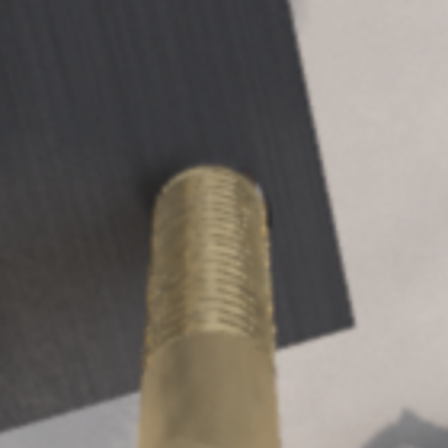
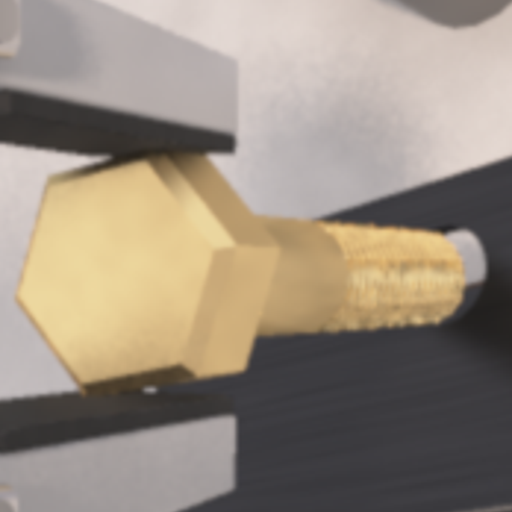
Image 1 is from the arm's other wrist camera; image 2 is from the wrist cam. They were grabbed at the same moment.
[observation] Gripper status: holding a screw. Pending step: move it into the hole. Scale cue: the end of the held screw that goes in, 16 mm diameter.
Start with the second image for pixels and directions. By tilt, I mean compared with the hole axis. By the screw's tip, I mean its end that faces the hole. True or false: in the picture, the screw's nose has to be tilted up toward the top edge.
False
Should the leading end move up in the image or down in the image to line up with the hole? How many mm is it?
Up, 1.6 mm
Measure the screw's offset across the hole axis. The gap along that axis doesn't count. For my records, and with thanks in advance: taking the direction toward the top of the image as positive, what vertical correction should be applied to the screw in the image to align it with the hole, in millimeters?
+1.6 mm
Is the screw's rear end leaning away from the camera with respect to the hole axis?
No
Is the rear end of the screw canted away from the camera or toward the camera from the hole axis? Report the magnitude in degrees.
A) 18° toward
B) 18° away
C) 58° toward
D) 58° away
A
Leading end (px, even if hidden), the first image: (209, 218)
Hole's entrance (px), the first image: (212, 221)
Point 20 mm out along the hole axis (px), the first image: (245, 241)
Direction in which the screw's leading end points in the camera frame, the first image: [0.01, -0.61, 0.80]
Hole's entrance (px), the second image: (442, 274)
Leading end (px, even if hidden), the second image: (422, 277)
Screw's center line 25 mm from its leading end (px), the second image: (363, 276)
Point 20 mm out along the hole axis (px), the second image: (370, 247)
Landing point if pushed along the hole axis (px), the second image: (436, 282)
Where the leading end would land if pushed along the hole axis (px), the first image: (203, 214)
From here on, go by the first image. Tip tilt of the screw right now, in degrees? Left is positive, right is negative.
-12°
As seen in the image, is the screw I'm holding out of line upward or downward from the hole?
upward
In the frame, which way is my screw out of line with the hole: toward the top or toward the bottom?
top
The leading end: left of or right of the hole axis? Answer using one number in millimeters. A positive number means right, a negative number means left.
-1.4
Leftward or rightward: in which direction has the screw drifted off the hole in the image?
Leftward
